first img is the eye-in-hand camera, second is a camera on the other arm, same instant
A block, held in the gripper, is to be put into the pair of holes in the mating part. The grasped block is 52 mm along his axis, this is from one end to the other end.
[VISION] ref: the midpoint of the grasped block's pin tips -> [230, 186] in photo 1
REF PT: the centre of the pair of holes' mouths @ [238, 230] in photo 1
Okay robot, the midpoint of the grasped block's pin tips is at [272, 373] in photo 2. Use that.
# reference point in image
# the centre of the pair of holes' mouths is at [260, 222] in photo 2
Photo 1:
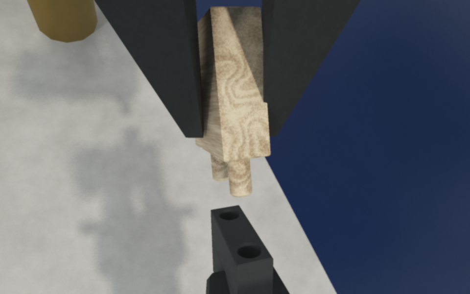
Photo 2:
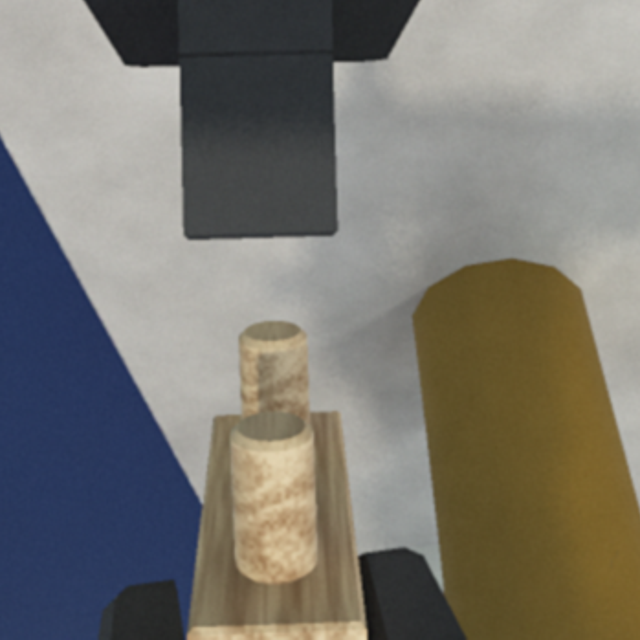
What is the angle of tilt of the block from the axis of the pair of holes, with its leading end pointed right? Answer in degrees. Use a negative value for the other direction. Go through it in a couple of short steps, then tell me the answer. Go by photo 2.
Leading end at [272, 373]
20 mm back along its center line: [279, 580]
If it were straight, that would be at [277, 601]
The difference has a component of 2.5 px right
At about 11.09 px/mm, that's 2.5 / 11.09 = 0.2 mm
Its tail end leans asin(0.2 / 20) = 1° that way, so its leading end points left
=> -1
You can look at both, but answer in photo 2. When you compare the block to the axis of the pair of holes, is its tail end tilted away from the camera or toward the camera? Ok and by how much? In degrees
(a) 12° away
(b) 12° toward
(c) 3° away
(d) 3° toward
a
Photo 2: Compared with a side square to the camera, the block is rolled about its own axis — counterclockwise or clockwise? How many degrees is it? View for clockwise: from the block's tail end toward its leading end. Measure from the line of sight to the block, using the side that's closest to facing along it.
1° counterclockwise
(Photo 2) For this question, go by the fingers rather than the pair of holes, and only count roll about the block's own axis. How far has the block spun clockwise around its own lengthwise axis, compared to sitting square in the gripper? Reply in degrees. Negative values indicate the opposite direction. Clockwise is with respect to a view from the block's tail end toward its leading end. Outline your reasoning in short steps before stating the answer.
Across its leading end, its midline runs from [235, 375] to [308, 372]
Square in the fingers, that would run from [236, 379] to [306, 368]
So it's rolled about 17° counterclockwise
=> -17
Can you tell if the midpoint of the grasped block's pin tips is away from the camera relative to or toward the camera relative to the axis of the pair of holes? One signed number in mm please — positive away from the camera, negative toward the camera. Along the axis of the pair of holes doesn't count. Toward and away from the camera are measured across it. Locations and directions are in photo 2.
+5.6
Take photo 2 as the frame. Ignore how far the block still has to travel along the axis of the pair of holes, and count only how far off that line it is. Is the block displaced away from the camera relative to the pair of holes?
Yes
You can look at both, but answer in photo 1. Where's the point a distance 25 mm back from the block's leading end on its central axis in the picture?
[224, 110]
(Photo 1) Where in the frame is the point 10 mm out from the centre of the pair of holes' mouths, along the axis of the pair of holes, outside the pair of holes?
[238, 204]
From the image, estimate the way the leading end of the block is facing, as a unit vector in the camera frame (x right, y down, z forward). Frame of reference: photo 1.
[0.08, 0.99, 0.15]
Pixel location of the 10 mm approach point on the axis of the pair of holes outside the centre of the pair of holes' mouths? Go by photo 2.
[263, 340]
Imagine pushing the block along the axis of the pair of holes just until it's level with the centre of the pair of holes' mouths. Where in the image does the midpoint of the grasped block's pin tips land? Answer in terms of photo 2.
[267, 217]
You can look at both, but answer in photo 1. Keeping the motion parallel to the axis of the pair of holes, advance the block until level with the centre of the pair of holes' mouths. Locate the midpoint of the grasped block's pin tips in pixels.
[231, 222]
